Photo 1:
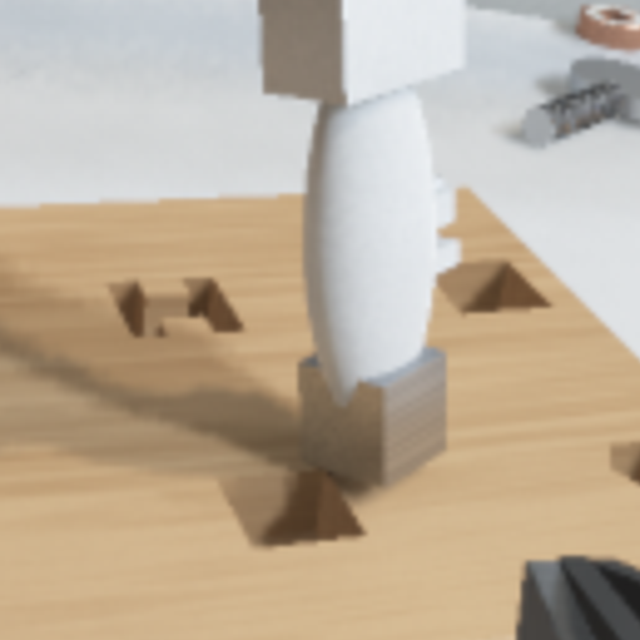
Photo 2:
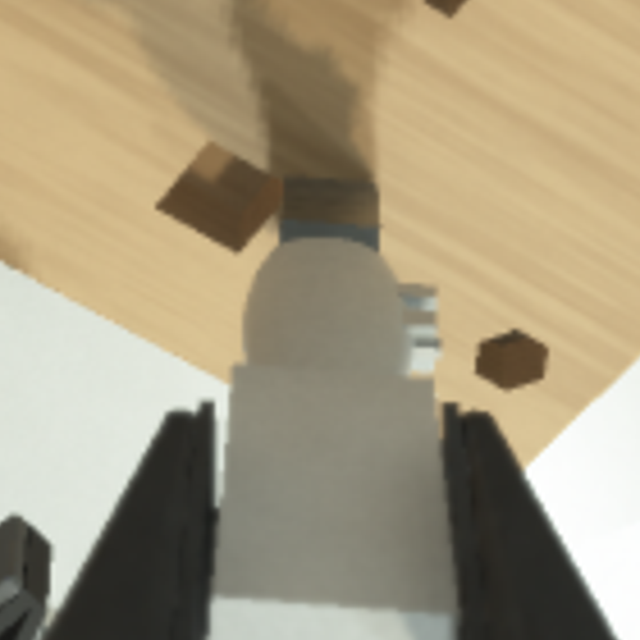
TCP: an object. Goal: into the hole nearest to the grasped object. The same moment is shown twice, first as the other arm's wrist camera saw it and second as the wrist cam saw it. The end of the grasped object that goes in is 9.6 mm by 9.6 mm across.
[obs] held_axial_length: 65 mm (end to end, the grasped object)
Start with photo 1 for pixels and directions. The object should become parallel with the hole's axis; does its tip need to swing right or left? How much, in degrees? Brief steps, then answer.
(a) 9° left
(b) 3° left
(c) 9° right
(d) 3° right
Tip at (374, 458)
30 mm back along its center line: (368, 142)
If it were straight, that would be at (425, 158)
The difference has a component of 58.2 px left
At about 11.8 px/mm, that's 58.2 / 11.8 = 4.9 mm
Its back end leans asin(4.9 / 30) = 9° that way, so its tip points right
Final answer: a

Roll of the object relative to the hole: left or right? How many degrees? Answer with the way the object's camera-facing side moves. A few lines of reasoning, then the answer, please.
Across its tip, its midline runs from (335, 445) to (414, 470)
Matched to the hole, that would run from (356, 438) to (394, 478)
So it's rolled about 30° right
Final answer: Right, 30°

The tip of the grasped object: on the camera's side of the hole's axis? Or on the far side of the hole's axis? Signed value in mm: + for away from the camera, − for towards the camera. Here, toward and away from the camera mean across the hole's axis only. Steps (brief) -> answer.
Photo 1: tip at (374, 458), hole at (290, 507)
Photo 2: tip at (327, 219), hole at (224, 198)
Let g be the gap along the axis, d the offset away from photo 1's camera, and s the offset to the right in photo 1
s ≈ 6.7 mm
In photo 1 it looks 5.6 mm out along the axis: 0.82 g + 0.57 d - 0.02 s = 5.6
In photo 2 it looks 1.2 mm out along the axis: 0.61 g - 0.45 d + 0.65 s = 1.2
Solving: g = 1.1 mm, d = 8.5 mm
Final answer: +8.5

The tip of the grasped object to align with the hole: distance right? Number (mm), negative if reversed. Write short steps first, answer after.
Tip at (374, 458), hole at (290, 507)
Gap along the axis ≈ 1.1 mm
Pushed straight in, it lands at (372, 467)
Its miss has a component of 74.5 px right
Scale that way ≈ 11.09 px/mm
Offset = 74.5 / 11.09 = 6.7 mm
Final answer: -6.7

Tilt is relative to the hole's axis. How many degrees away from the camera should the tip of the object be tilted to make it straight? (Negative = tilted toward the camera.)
6°
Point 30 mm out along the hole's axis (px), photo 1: (335, 197)
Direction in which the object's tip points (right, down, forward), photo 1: [0.06, 0.95, 0.30]
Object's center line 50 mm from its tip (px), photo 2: (329, 524)
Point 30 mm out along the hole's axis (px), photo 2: (203, 409)
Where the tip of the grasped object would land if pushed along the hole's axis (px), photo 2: (327, 213)

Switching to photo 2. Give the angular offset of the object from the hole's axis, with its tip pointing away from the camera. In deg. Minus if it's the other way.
+11
